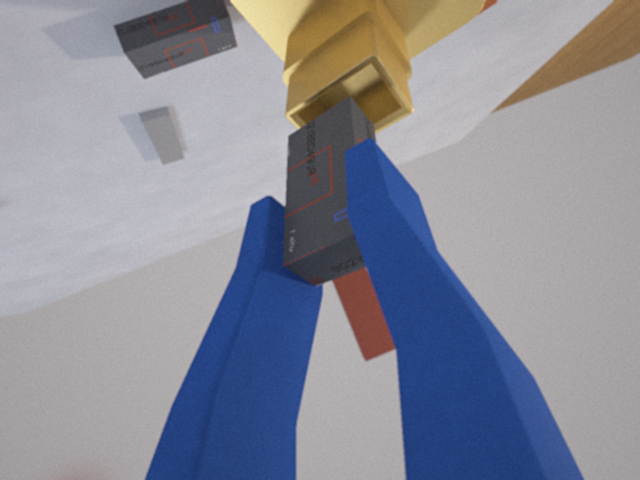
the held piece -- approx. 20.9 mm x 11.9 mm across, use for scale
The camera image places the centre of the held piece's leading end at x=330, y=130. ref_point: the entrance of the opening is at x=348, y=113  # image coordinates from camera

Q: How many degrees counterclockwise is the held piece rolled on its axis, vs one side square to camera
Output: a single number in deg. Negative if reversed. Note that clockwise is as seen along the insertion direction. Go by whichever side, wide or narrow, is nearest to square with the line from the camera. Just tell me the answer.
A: +34
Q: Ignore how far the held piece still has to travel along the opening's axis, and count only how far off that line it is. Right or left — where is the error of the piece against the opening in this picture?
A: Left
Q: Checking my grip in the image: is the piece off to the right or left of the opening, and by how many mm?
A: Left, 5.3 mm
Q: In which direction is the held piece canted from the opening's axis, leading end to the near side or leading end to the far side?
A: Near side
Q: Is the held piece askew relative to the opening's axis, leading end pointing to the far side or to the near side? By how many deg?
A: 2 degrees to the near side
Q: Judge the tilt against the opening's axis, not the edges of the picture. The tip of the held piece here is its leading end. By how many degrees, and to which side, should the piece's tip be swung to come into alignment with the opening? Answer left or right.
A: 2 degrees, right
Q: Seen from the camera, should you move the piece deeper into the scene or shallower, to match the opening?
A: Deeper
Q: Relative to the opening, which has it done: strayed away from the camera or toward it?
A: toward
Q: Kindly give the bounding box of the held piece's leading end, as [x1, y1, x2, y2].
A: [288, 95, 373, 159]
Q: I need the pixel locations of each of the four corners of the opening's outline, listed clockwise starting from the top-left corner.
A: x=295, y=116, x=371, y=66, x=402, y=110, x=330, y=152
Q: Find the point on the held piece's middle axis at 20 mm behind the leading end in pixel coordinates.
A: x=333, y=182
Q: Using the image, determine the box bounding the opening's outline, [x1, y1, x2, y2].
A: [295, 66, 402, 152]
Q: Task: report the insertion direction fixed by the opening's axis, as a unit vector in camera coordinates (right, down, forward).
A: [0.01, -0.79, 0.61]
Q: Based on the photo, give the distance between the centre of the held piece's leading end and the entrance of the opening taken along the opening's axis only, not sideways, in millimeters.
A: 8.5
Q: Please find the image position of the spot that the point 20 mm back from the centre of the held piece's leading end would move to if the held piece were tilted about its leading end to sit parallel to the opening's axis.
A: x=330, y=181
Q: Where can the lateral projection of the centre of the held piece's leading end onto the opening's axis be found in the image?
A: x=349, y=132
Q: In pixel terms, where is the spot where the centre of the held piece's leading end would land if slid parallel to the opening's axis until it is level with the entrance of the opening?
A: x=330, y=111
